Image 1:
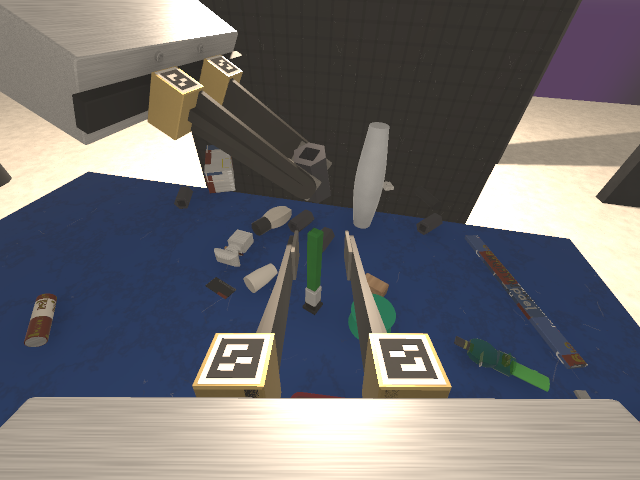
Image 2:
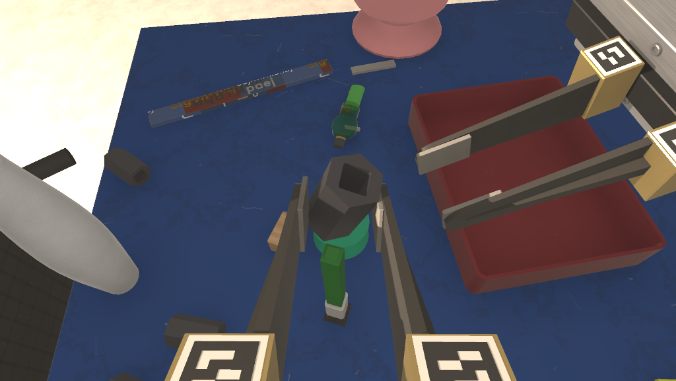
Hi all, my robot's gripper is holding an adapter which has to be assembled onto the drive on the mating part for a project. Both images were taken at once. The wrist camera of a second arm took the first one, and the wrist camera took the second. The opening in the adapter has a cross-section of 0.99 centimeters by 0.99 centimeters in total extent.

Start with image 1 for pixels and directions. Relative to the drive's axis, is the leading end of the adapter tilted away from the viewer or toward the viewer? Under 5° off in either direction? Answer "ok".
Away

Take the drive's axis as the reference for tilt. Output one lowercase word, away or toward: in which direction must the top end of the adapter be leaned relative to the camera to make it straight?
away

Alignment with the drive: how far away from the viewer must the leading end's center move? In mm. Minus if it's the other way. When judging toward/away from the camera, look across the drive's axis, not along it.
0

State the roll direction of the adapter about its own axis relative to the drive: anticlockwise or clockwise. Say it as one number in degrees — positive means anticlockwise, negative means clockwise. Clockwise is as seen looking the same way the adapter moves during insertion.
6

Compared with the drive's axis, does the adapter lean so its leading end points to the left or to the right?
Right

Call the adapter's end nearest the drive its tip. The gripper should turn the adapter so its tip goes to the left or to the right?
So the tip goes to the left.
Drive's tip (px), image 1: (315, 230)
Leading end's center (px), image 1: (317, 192)
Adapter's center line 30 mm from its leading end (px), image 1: (310, 157)
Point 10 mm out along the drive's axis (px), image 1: (315, 220)
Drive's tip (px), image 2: (332, 252)
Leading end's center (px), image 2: (329, 217)
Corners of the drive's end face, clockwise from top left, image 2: (326, 243), (342, 247), (337, 262), (321, 258)
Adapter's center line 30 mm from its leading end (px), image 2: (352, 182)
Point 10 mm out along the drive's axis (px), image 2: (331, 243)
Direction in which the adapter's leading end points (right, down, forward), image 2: [-0.28, 0.44, 0.85]
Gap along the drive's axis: 35 mm
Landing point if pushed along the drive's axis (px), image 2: (332, 252)
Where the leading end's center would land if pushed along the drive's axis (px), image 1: (315, 230)

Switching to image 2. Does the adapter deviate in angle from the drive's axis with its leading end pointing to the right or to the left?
Left

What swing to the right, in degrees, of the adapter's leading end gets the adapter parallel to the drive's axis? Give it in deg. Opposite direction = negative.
17
